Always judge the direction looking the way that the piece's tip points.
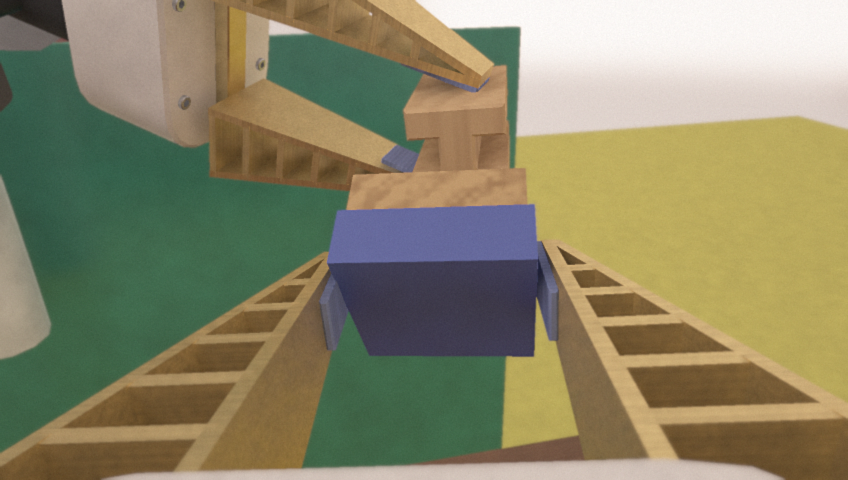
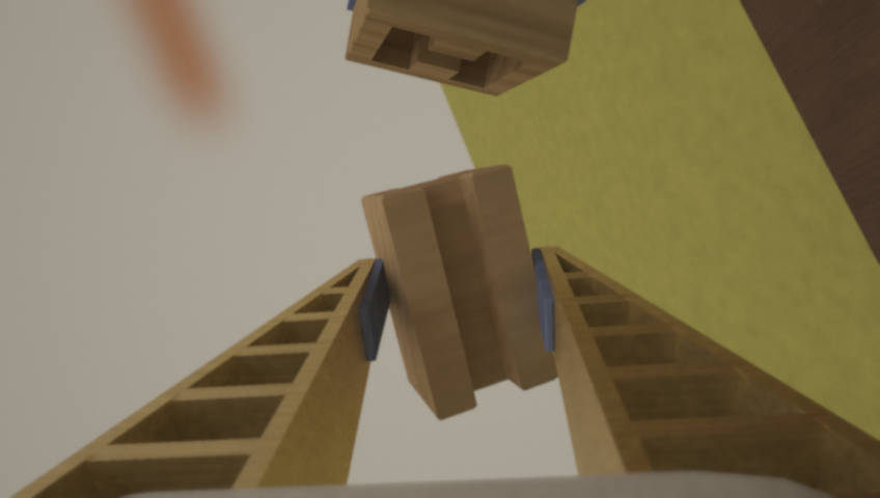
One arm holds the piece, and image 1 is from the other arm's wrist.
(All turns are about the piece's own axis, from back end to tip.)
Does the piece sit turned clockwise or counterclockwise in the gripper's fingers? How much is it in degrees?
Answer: clockwise, 20°

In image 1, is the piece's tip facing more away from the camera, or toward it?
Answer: toward
